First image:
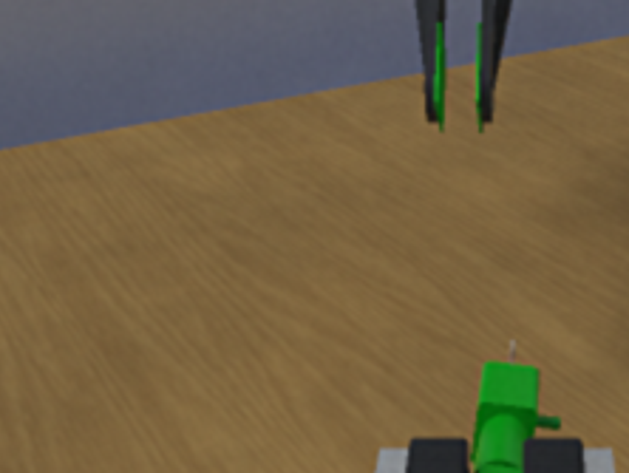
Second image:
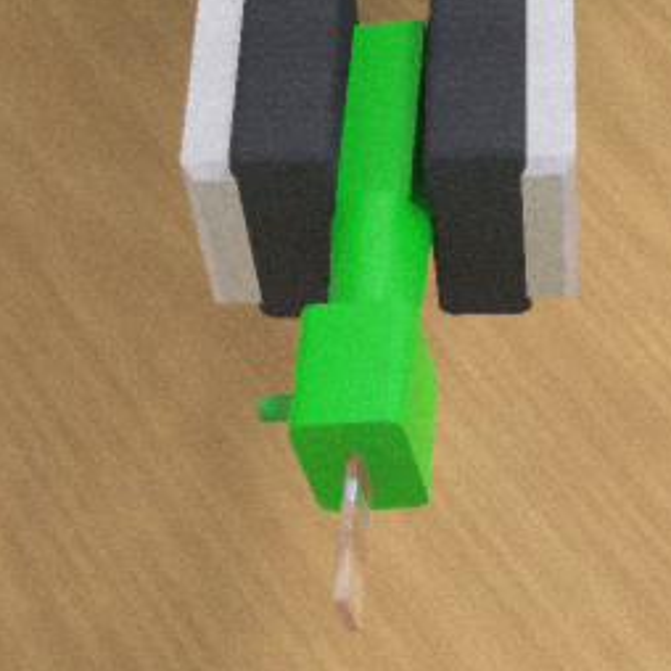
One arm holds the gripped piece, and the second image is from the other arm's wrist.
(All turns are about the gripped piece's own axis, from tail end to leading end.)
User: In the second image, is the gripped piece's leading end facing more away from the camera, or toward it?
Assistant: Toward
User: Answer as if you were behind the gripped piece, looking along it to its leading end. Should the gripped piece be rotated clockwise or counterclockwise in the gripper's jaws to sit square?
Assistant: Counterclockwise
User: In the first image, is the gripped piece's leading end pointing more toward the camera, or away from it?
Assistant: Away
